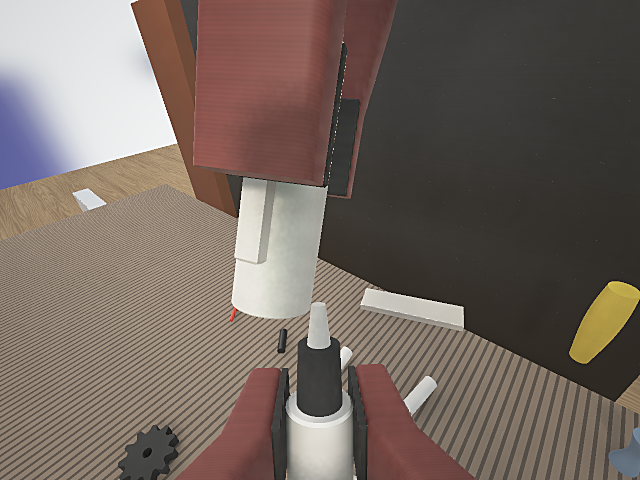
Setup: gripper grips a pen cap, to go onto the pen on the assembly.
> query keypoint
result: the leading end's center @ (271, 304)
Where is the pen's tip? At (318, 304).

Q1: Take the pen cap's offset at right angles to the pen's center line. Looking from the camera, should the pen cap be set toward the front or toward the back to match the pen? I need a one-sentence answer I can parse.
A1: It should be set toward the back.
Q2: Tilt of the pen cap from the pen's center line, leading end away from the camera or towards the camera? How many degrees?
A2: 3 degrees away
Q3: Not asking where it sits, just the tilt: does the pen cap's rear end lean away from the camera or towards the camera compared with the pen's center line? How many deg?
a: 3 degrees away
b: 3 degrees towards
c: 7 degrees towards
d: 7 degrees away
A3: b
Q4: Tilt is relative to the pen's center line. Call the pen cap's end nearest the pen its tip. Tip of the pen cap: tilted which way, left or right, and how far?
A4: 9° to the left
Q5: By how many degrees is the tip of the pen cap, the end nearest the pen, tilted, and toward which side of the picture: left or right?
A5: 9° to the left
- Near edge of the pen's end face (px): (319, 306)
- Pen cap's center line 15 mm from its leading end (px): (281, 227)
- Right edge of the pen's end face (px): (325, 303)
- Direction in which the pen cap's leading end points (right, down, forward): [-0.14, 0.98, 0.11]
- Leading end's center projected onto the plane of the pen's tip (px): (271, 315)
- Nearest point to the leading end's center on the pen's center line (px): (318, 294)
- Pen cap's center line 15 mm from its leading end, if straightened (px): (269, 226)
